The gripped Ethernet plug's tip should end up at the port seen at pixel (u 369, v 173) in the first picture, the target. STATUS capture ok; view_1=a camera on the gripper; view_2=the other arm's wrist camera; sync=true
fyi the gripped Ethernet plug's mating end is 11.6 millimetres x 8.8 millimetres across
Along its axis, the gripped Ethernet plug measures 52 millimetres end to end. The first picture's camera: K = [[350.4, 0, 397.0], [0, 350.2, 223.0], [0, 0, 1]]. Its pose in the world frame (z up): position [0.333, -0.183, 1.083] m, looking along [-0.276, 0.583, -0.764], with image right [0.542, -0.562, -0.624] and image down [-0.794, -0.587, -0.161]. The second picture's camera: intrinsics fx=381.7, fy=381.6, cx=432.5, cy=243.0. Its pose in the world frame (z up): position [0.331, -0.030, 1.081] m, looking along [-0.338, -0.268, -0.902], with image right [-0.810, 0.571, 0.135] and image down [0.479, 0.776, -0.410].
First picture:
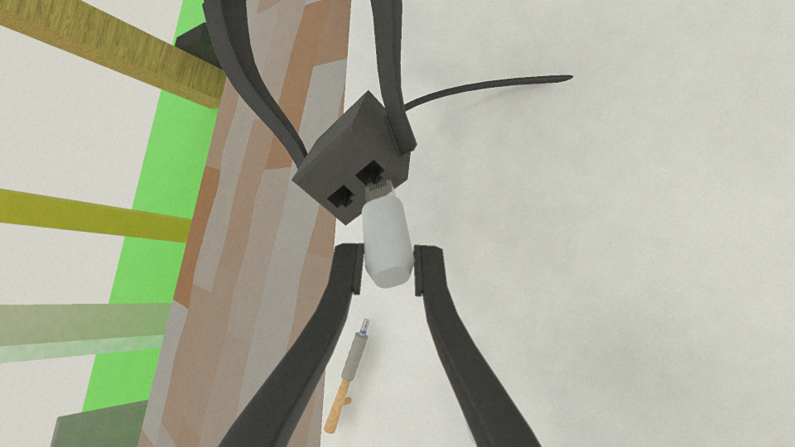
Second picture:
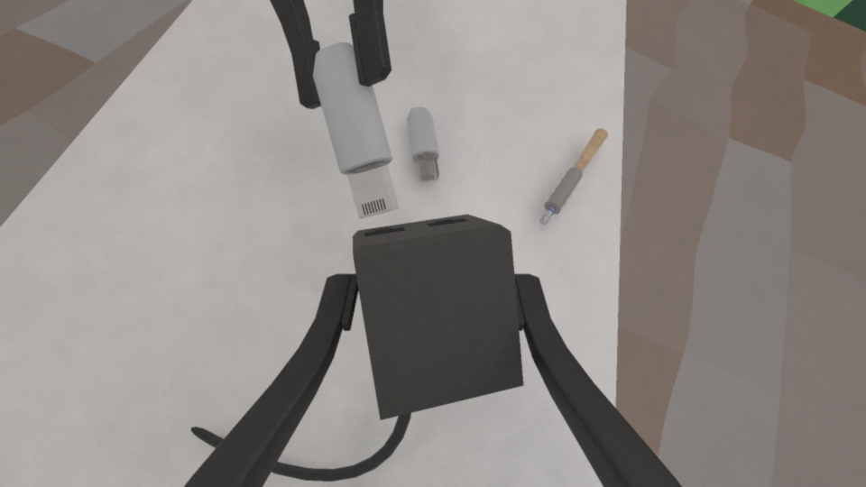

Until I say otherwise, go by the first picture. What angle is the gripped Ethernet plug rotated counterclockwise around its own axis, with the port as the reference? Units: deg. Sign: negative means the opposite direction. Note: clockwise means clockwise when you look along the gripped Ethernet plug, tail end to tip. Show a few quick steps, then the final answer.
Across its tip, its midline runs from [367, 193] to [392, 184]
Matched to the port, that would run from [370, 196] to [389, 180]
So it's rolled about 24° clockwise
=> -24
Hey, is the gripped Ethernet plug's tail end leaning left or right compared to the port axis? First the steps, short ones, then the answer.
Tip at [380, 189]
50 mm back along its center line: [391, 273]
If it were straight, that would be at [362, 269]
The difference has a component of 29.5 px right
At about 3.04 px/mm, that's 29.5 / 3.04 = 9.7 mm
Its tail end leans asin(9.7 / 50) = 11° that way, so its tip points left
=> right
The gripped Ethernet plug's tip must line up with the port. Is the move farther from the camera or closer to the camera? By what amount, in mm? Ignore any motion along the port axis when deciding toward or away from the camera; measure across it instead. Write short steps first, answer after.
The first picture: tip at [380, 189], port at [369, 173]
The second picture: tip at [379, 213], port at [384, 231]
Let g be the gap along the axis, d the offset away from the first picture's camera, and s the offset to the right in the first picture
s ≈ 6.1 mm
In the first picture it looks 5.4 mm out along the axis: 0.51 g + 0.86 d - 0.03 s = 5.4
In the second picture it looks 6.0 mm out along the axis: 0.99 g + 0.09 d + 0.12 s = 6.0
Solving: g = 5.0 mm, d = 3.5 mm
=> closer, 3.5 mm
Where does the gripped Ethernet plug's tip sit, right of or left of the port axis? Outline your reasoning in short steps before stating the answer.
Tip at [380, 189], port at [369, 173]
Gap along the axis ≈ 5.0 mm
Pushed straight in, it lands at [381, 183]
Its miss has a component of 13.7 px right
Scale that way ≈ 2.25 px/mm
Offset = 13.7 / 2.25 = 6.1 mm
=> right
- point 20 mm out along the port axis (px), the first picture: [362, 197]
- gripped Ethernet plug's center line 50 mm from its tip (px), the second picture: [336, 57]
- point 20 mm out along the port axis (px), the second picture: [374, 165]
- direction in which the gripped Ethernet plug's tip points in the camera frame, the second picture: [0.26, 0.96, 0.06]
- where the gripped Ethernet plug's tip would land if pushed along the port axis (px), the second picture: [381, 228]
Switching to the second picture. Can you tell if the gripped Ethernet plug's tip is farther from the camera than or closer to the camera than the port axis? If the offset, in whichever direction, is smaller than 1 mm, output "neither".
farther
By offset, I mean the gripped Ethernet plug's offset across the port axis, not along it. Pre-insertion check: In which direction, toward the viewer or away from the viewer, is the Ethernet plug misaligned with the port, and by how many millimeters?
Away from the viewer, 7.0 mm
